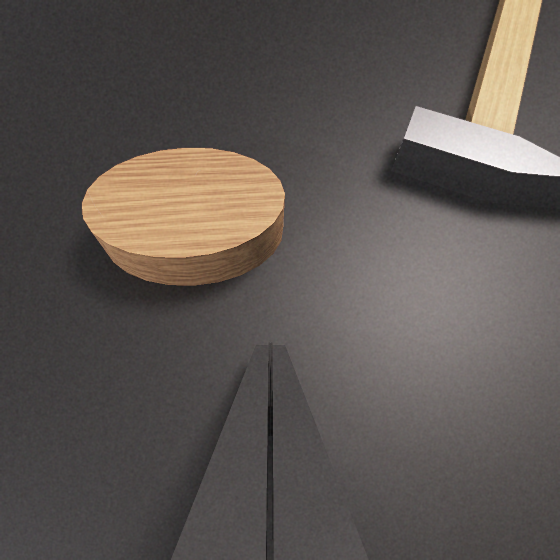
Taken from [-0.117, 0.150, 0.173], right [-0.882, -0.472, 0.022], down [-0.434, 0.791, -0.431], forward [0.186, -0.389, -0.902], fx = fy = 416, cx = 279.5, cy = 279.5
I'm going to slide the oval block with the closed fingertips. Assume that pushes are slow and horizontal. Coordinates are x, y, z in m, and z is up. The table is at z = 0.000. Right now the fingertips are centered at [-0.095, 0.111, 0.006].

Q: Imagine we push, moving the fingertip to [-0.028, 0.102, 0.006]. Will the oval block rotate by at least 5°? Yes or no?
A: Yes

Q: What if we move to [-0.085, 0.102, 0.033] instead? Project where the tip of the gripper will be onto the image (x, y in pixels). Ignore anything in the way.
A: [257, 302]

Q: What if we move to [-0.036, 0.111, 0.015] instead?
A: [145, 284]
